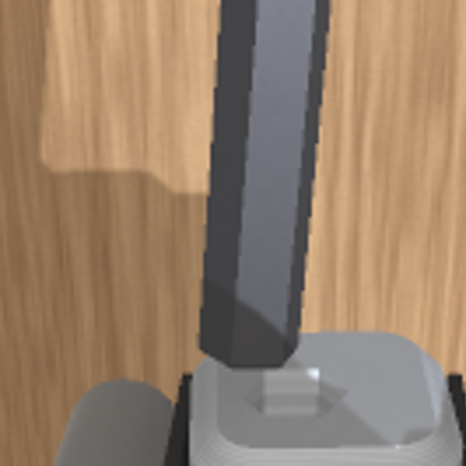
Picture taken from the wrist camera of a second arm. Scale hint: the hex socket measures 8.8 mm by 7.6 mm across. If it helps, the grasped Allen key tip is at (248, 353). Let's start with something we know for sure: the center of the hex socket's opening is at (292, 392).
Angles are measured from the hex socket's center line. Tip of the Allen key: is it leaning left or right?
Left.
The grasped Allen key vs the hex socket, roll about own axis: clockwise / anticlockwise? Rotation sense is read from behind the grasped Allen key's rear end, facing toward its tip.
Anticlockwise
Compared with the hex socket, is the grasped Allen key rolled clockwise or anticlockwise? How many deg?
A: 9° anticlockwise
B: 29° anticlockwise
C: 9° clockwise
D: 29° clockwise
A
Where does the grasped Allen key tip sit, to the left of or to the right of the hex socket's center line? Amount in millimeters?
Left, 3.5 mm
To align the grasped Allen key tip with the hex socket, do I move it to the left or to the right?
Right
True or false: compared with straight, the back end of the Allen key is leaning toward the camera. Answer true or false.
false
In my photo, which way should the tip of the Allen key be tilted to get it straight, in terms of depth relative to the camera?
Away from the camera
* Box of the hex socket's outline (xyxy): [240, 369, 345, 417]
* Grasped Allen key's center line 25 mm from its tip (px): (273, 32)
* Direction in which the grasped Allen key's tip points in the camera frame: [-0.09, 0.90, 0.43]
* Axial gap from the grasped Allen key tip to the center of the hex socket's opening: 3.6 mm
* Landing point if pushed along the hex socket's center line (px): (248, 394)
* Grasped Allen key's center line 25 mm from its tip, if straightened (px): (242, 35)
